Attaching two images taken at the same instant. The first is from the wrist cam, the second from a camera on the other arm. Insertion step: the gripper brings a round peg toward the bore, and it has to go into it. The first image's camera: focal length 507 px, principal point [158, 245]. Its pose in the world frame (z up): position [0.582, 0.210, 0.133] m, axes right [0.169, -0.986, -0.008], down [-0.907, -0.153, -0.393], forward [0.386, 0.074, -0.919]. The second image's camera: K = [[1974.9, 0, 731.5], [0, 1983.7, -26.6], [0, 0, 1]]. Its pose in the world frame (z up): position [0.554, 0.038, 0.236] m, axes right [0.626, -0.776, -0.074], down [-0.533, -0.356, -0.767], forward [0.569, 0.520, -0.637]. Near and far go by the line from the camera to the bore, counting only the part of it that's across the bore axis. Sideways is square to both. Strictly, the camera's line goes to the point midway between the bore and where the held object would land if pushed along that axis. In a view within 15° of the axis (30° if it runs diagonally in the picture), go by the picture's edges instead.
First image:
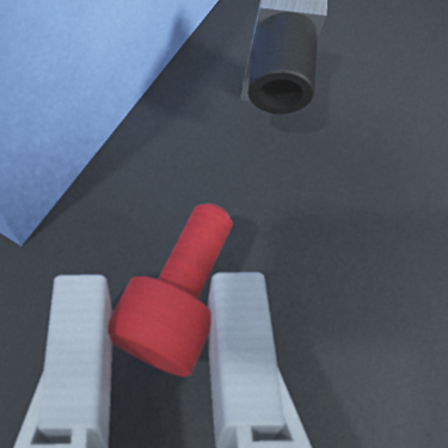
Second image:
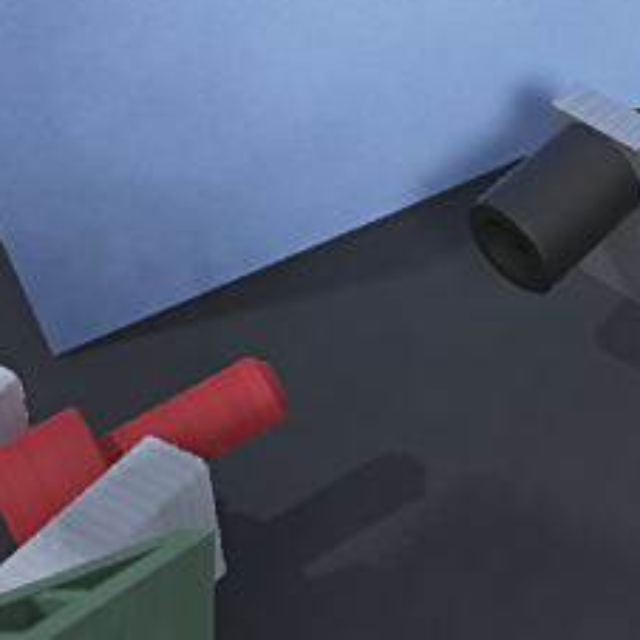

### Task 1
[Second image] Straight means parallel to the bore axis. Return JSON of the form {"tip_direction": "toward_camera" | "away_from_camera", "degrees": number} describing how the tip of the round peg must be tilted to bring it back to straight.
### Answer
{"tip_direction": "away_from_camera", "degrees": 11}
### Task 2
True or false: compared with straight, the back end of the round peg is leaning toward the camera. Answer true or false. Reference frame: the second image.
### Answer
false
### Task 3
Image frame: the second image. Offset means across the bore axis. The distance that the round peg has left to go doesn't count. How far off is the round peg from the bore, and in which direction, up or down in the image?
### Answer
7 mm up
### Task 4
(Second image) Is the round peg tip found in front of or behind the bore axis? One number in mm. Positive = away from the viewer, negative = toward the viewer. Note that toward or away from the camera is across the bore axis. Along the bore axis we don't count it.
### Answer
10
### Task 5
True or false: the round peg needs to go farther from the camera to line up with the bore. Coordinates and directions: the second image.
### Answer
False
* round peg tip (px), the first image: [215, 212]
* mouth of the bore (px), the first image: [280, 94]
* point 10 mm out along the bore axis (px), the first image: [277, 126]
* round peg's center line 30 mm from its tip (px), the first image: [160, 324]
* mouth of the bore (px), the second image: [508, 249]
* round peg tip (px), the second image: [275, 383]
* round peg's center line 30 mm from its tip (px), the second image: [66, 499]
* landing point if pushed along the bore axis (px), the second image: [453, 230]
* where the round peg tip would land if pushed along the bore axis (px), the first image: [232, 97]
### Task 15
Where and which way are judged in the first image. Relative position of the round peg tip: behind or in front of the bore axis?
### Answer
behind
